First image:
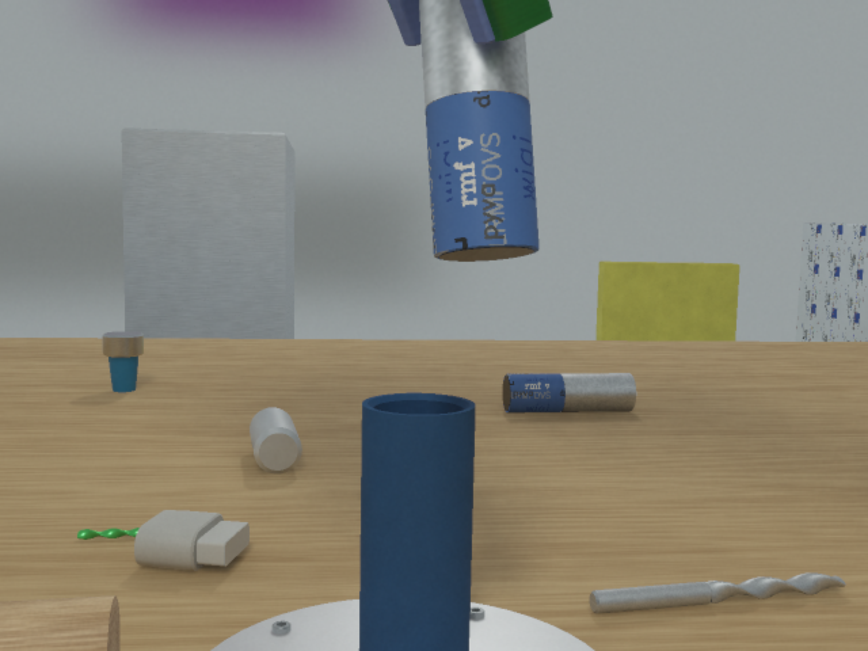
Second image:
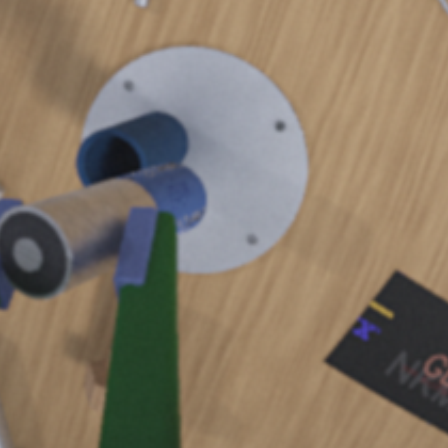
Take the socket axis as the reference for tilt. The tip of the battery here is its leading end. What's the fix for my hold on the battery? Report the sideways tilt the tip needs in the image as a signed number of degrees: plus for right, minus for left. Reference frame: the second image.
-12°

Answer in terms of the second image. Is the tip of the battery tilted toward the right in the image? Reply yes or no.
yes

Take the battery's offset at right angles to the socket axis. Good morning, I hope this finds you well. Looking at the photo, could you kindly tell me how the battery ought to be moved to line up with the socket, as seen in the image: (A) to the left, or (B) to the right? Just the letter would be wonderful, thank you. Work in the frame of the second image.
A

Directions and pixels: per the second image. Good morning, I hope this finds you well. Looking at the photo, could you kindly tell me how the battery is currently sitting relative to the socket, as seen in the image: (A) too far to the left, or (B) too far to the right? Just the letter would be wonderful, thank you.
B

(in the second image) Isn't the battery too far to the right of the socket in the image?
Yes

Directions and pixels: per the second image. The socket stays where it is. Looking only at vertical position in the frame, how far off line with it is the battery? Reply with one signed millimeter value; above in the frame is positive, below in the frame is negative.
-1 mm

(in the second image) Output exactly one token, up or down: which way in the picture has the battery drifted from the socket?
down

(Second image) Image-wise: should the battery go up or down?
Up
